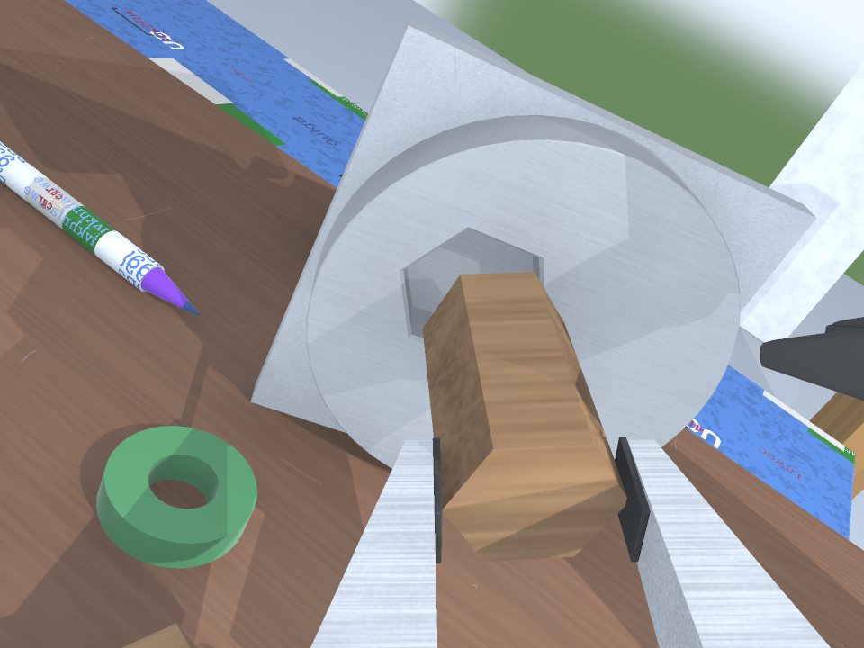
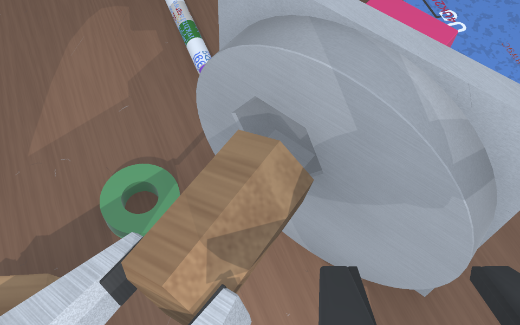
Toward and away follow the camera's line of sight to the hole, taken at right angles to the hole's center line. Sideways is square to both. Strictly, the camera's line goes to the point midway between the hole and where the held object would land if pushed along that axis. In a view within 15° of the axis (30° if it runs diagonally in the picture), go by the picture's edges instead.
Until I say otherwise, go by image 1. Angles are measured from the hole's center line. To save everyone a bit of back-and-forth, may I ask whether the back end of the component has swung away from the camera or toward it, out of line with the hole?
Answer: Away
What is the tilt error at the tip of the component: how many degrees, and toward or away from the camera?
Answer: 2° toward the camera
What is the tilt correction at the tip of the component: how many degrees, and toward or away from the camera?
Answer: 2° away from the camera
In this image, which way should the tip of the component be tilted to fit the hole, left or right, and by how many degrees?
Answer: Right, 3 degrees
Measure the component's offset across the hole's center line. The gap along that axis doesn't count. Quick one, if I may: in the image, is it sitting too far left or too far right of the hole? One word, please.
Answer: right
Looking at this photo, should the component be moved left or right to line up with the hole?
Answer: It should be moved left.
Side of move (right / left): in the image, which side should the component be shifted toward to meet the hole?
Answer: Left
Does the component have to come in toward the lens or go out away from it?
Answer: in
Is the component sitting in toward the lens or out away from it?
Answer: out
